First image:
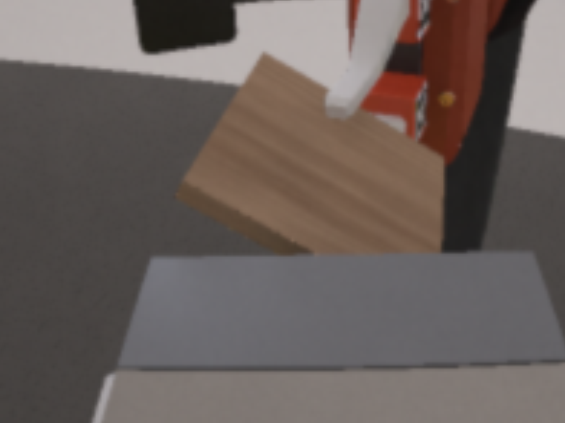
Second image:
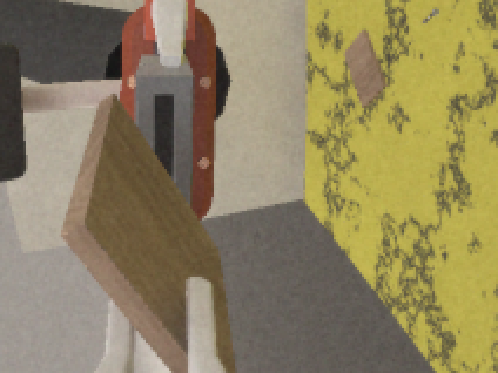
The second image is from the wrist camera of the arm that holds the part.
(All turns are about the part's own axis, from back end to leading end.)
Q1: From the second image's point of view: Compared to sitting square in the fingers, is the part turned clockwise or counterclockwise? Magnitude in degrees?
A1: Counterclockwise, 31 degrees
